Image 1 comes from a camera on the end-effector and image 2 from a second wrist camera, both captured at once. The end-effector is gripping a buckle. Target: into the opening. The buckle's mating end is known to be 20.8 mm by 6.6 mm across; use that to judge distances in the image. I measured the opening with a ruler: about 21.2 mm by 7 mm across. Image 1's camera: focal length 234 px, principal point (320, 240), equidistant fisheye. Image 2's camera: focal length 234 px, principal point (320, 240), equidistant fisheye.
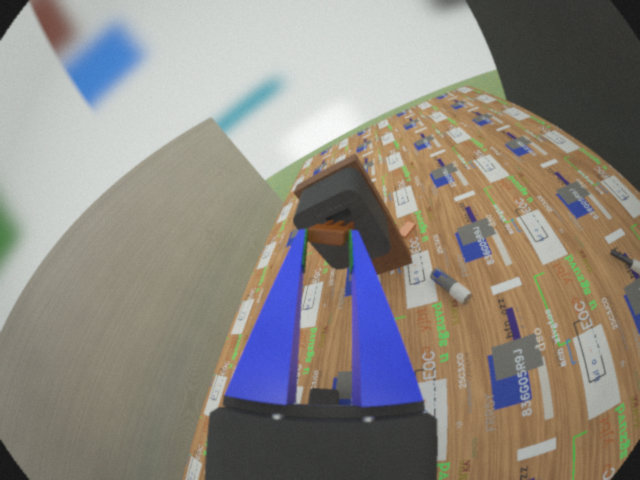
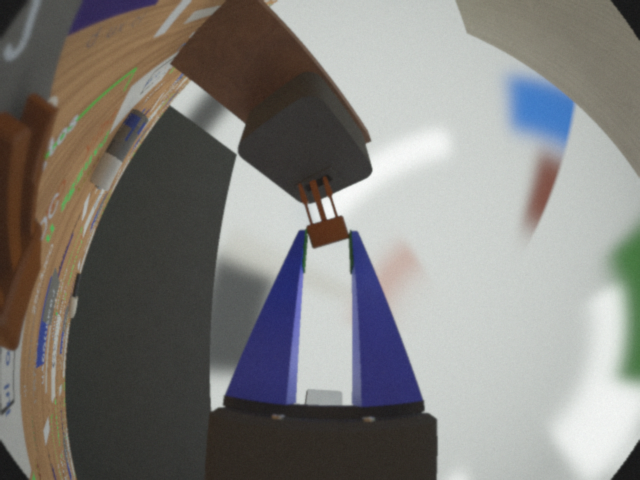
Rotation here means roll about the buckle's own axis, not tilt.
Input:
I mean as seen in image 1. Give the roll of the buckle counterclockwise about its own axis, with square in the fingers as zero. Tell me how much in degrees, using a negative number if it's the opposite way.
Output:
-1
